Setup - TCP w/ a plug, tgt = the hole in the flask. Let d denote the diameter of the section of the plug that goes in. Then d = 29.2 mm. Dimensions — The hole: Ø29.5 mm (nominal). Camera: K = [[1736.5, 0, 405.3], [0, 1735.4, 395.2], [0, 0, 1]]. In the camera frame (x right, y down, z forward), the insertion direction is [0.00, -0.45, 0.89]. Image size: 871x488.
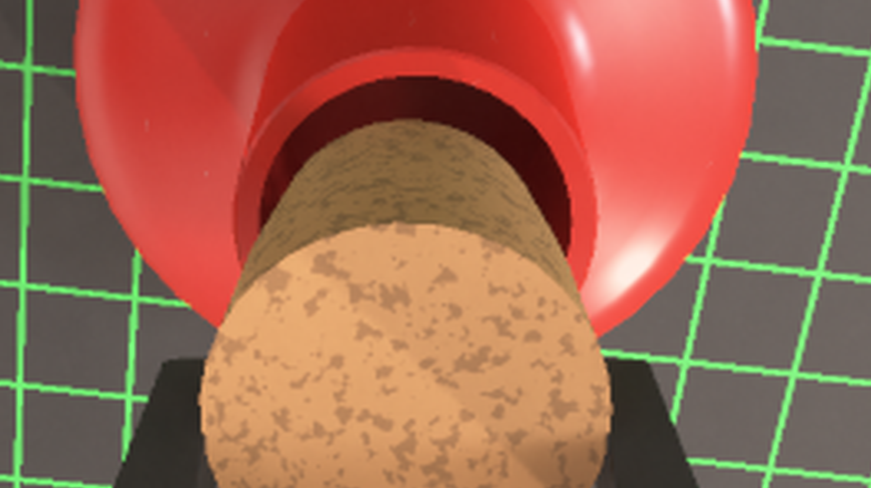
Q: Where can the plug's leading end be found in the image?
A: [407, 251]

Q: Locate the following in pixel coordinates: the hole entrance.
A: [415, 227]

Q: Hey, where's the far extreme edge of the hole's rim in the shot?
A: [414, 367]

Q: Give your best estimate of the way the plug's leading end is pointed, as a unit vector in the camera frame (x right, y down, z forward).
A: [0.00, -0.42, 0.91]

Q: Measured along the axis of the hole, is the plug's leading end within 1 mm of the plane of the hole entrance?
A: yes

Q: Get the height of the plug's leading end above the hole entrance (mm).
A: 0.6 mm

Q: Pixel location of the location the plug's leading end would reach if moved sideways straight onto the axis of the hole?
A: [415, 229]

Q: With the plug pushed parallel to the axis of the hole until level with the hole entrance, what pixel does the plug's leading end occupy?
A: [407, 248]

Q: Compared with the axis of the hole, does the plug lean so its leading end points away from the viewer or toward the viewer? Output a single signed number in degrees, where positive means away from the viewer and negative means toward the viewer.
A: 2.1

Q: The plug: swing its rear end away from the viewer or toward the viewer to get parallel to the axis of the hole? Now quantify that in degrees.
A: away, 2.1°

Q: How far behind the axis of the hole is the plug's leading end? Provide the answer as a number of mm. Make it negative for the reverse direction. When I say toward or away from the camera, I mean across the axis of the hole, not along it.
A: 2.1

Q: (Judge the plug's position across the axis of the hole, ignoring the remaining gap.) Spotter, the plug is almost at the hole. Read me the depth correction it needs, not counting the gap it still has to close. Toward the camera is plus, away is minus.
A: +2.1 mm

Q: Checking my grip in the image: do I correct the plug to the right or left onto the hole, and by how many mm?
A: Right, 0.8 mm

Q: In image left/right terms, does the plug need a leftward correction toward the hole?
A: No
